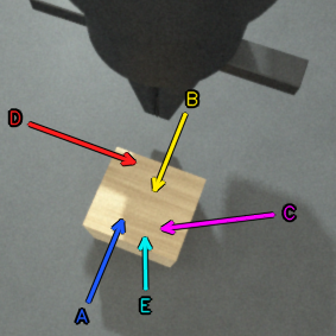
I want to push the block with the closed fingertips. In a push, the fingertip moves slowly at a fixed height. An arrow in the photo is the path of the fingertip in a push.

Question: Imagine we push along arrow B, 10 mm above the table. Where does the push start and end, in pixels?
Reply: From (185, 114) to (155, 189)

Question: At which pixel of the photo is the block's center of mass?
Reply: (145, 210)

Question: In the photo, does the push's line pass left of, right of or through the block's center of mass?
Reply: Through it

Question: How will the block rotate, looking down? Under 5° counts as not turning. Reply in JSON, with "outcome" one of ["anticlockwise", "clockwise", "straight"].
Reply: {"outcome": "straight"}
